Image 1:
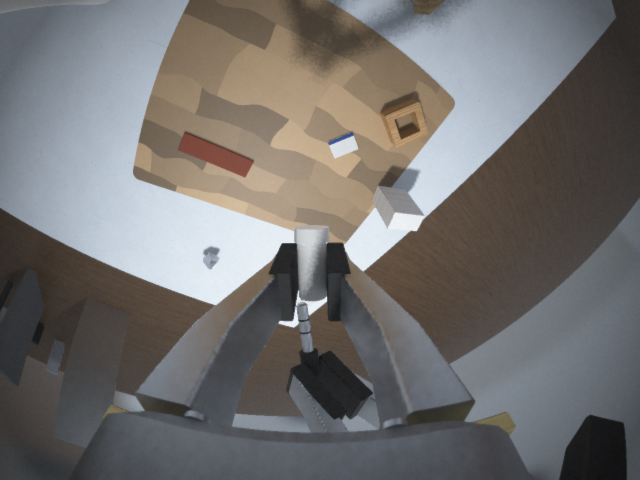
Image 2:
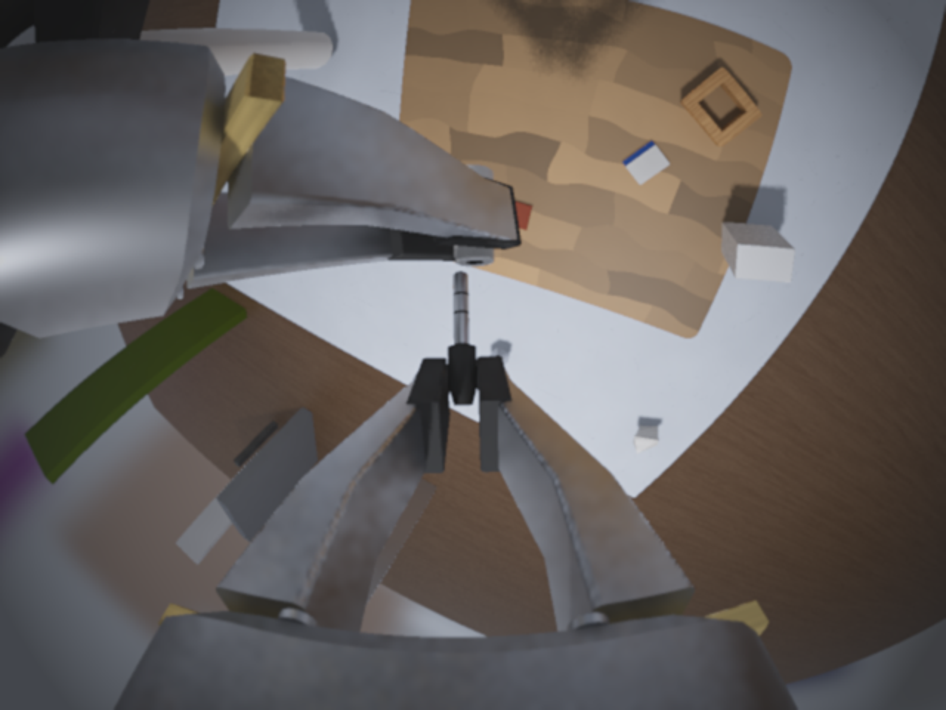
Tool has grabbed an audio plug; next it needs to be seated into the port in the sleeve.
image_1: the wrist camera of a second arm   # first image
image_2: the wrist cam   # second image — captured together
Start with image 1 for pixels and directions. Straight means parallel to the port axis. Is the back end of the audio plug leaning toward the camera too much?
Yes

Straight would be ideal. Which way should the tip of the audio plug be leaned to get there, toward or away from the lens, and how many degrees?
Toward the lens, 8.5°

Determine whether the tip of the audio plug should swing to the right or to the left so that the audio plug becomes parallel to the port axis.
Right

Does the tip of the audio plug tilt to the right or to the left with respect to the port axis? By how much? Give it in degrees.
Left, 5.4°
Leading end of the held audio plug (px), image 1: [301, 303]
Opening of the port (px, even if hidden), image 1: [312, 296]
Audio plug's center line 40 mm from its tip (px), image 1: [310, 366]
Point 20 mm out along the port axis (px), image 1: [313, 327]
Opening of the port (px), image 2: [474, 262]
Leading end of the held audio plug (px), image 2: [460, 273]
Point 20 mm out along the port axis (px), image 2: [477, 312]
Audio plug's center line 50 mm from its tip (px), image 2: [463, 400]
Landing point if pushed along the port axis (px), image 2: [460, 264]
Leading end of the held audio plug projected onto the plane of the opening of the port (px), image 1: [301, 297]
